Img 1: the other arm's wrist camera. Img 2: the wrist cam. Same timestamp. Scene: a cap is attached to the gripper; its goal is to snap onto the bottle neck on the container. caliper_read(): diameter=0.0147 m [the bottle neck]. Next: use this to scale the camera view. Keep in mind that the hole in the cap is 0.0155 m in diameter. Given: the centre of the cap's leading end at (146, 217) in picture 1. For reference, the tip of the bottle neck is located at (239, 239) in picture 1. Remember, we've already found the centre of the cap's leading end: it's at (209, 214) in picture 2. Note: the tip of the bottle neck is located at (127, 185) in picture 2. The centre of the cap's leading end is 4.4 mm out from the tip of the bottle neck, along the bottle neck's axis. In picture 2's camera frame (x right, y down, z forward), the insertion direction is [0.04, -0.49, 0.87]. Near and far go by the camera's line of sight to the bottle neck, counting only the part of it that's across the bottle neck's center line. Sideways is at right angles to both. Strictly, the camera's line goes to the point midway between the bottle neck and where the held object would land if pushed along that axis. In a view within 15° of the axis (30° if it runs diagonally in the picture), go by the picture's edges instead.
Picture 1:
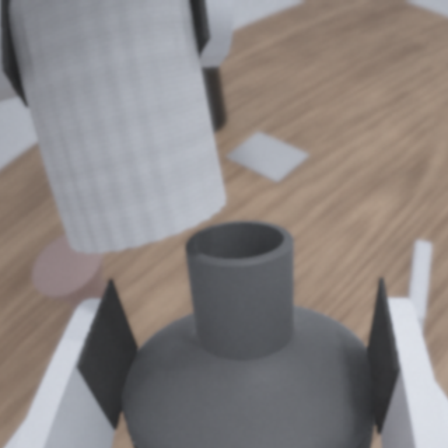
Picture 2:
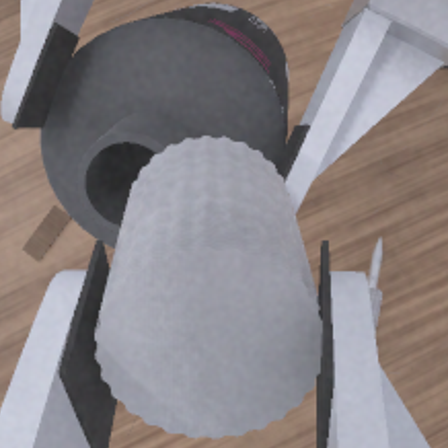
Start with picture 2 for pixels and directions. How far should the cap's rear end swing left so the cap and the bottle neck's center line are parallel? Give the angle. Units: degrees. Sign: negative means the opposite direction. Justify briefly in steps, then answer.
Leading end at (209, 214)
30 mm back along its center line: (211, 349)
If it were straight, that would be at (171, 326)
The difference has a component of 46.2 px right
At about 11.09 px/mm, that's 46.2 / 11.09 = 4.2 mm
Its rear end leans asin(4.2 / 30) = 8° that way, so its leading end points left
=> 8

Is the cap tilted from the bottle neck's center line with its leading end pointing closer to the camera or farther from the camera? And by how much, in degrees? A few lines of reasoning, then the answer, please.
Leading end at (209, 214)
30 mm back along its center line: (211, 349)
If it were straight, that would be at (171, 326)
The difference has a component of 3.3 px farther from the camera
At about 9.71 px/mm, that's 3.3 / 9.71 = 0.3 mm
Its rear end leans asin(0.3 / 30) = 1° that way, so its leading end points closer to the camera
=> 1° closer

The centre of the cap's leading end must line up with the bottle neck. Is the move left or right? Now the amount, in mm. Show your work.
Leading end at (209, 214), bottle neck at (127, 185)
Gap along the axis ≈ 4.4 mm
Pushed straight on, it lands at (213, 203)
Its miss has a component of 83.3 px right
Scale that way ≈ 7.41 px/mm
Offset = 83.3 / 7.41 = 11.2 mm
=> 11.2 mm left
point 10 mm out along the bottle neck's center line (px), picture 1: (235, 167)
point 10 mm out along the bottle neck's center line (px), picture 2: (109, 209)
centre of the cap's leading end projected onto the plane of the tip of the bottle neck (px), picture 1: (151, 248)

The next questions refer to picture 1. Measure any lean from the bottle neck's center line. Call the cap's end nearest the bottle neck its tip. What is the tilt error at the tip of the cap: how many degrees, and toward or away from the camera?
3° toward the camera
